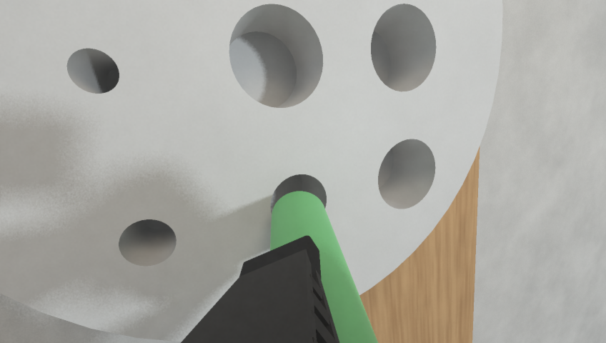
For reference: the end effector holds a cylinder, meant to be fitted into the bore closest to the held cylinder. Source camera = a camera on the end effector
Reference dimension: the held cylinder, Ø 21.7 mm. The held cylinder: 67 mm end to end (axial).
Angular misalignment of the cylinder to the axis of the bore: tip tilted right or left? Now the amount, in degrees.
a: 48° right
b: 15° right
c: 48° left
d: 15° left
b
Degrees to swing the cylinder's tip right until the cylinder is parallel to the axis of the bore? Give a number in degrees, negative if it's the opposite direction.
-15
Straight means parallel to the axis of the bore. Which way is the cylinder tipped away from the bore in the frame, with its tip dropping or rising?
rising
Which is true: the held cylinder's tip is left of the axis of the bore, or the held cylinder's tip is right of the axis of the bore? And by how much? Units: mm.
left, 1.8 mm
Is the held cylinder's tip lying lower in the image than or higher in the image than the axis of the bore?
lower
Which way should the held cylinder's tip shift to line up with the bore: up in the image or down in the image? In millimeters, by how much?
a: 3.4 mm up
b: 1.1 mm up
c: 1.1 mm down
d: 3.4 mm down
a
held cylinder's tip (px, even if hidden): (298, 214)
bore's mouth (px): (299, 203)
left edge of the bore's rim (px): (270, 207)
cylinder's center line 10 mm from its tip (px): (300, 227)
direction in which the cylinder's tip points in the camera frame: [-0.09, -0.31, 0.95]
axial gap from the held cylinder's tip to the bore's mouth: 3.6 mm
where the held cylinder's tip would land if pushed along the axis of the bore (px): (295, 211)
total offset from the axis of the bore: 3.9 mm
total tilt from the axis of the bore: 16°
